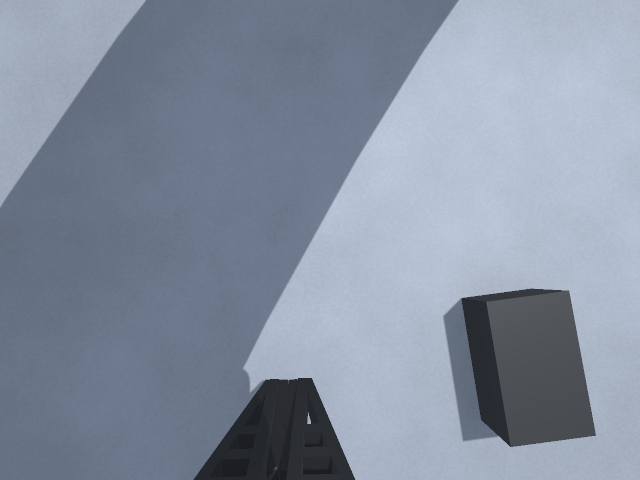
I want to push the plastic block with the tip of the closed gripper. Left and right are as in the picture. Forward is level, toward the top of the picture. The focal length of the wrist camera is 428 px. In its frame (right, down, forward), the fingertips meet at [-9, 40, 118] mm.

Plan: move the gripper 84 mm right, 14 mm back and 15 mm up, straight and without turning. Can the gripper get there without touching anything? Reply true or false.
false

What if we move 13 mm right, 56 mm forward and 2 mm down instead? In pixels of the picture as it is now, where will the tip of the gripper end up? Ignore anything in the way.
[336, 189]

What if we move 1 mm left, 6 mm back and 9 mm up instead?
[280, 418]
